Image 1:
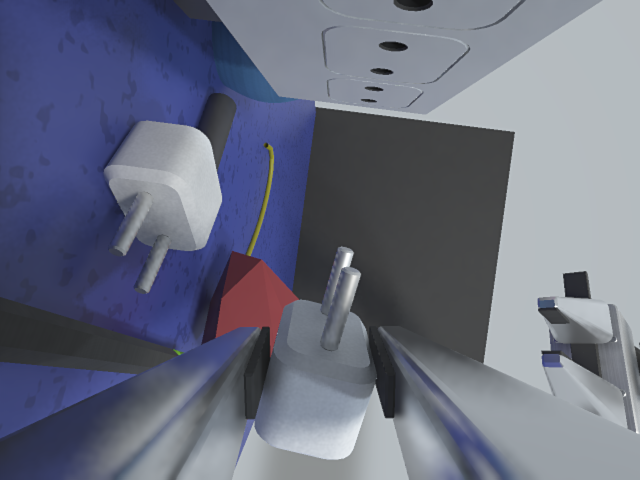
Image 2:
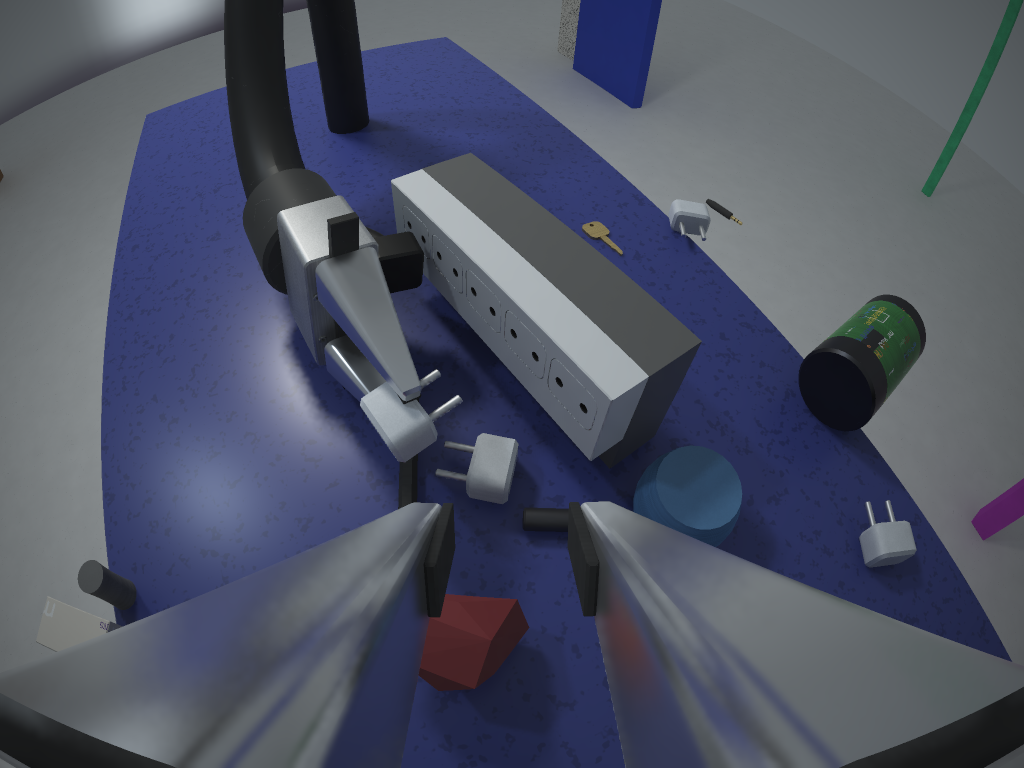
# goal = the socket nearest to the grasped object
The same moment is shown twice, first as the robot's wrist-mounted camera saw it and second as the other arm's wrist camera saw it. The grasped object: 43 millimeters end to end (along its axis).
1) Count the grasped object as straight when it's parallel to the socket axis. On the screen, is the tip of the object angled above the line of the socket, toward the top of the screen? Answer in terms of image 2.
Yes
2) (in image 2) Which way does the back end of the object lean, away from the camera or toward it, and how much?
Away from the camera, 6 degrees.
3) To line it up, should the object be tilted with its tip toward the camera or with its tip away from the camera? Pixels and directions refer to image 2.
Tilt it 6° with its tip away from the camera.
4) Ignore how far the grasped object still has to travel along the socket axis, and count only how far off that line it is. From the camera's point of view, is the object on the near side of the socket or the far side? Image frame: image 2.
The far side.
